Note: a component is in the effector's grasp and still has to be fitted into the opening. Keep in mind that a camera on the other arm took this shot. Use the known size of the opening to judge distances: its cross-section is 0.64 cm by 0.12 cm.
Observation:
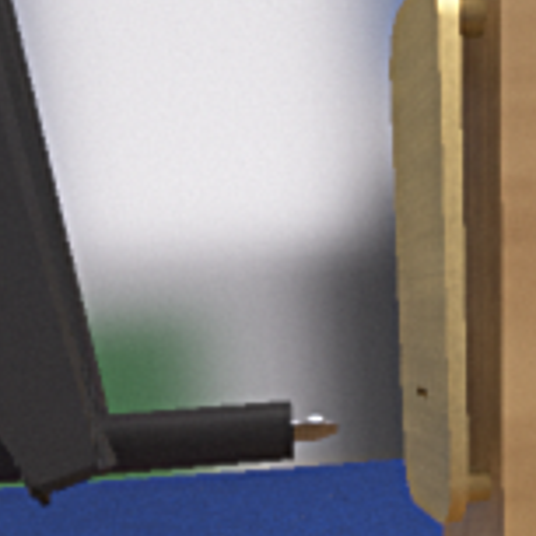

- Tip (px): (337, 427)
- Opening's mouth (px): (422, 392)
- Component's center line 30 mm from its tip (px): (138, 443)
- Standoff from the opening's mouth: 13.3 mm
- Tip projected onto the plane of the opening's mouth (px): (422, 420)
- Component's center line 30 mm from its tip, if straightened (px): (137, 444)
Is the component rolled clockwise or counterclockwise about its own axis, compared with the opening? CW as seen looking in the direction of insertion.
Counterclockwise
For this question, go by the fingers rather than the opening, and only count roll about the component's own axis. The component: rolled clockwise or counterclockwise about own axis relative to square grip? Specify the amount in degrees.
Can't tell exactly from this view: probably between 0° and 40° counterclockwise. I'd look again from closer, or from another side.
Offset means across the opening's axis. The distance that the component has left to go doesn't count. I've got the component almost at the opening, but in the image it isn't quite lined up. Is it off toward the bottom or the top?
bottom
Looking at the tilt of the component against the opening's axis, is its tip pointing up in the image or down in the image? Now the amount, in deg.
0°
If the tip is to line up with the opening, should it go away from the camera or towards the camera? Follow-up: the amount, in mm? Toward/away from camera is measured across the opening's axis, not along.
Hard to tell from this view: probably between 9.0 mm towards and 1.0 mm away. A closer look or another angle would help.
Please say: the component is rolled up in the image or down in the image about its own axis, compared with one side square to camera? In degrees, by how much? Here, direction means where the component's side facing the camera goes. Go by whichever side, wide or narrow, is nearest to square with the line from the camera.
Can't tell exactly from this view: probably between 36° up and 3° down. I'd look again from closer, or from another side.
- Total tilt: 3°
